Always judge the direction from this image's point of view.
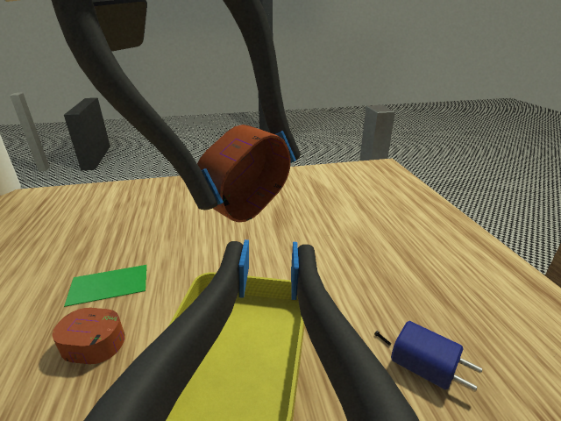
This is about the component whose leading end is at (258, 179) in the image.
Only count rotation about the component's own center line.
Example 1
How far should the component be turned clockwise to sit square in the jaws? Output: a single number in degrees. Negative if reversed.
19
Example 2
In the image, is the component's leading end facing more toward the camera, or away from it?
Toward
